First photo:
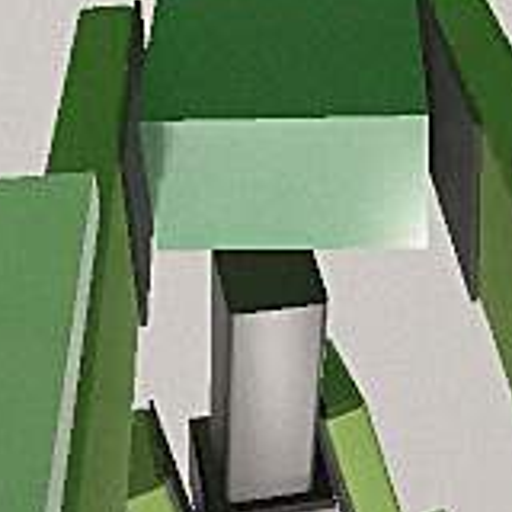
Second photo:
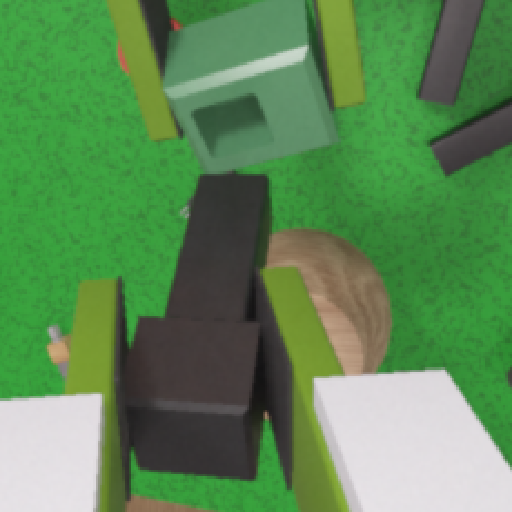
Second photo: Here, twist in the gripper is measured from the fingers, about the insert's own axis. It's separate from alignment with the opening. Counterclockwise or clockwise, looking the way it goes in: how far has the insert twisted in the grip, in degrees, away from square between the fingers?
counterclockwise, 5.5 degrees
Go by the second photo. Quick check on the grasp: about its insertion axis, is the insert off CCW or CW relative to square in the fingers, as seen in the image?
CCW
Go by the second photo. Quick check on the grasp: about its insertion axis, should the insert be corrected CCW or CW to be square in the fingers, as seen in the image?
CW
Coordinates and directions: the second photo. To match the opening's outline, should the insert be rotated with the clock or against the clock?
against
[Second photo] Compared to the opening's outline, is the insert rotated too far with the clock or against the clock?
with
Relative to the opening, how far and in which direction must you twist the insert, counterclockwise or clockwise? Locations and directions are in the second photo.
Twist it 13.9° counterclockwise.
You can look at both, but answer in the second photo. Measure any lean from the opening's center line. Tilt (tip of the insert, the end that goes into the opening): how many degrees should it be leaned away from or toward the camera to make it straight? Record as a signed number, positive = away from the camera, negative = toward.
-4.0°
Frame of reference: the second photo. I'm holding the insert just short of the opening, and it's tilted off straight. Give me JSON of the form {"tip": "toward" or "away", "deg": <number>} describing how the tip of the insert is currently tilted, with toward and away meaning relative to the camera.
{"tip": "away", "deg": 4.0}
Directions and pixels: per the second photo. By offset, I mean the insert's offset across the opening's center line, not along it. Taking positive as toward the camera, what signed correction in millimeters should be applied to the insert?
+1.9 mm
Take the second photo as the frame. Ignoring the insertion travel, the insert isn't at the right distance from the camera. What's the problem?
It's too far from the camera.
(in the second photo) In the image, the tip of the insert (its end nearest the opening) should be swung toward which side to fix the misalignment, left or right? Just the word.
left
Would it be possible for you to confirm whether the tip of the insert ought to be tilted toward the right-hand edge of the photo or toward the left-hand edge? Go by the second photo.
It ought to be tilted toward the left-hand edge.
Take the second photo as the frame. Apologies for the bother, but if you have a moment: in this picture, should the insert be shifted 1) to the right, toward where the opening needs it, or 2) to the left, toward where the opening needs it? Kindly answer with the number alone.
2
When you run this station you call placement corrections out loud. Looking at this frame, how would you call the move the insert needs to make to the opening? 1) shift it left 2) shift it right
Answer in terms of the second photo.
1
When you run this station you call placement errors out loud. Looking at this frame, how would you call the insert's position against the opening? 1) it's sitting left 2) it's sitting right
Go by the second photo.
2
